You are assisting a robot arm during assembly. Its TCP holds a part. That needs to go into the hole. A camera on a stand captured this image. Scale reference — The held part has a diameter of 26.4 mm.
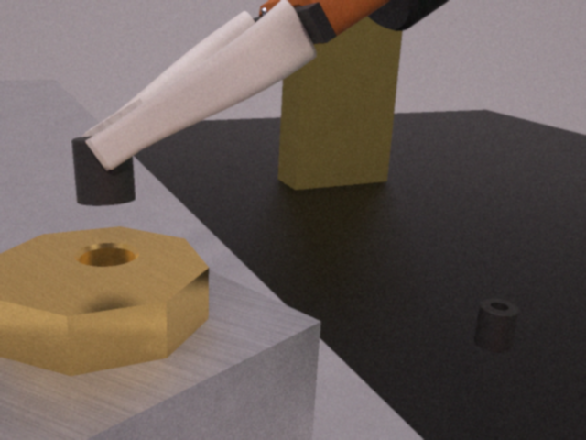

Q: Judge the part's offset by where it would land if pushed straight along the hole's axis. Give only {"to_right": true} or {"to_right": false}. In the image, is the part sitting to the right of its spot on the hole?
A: {"to_right": true}

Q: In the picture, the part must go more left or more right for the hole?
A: More left

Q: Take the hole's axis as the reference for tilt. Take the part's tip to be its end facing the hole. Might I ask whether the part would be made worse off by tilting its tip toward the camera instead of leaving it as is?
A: Yes

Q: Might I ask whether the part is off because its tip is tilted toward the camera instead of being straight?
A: Yes

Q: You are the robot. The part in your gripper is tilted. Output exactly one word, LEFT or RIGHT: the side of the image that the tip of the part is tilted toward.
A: RIGHT

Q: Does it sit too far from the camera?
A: No.

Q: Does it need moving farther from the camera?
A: Yes.
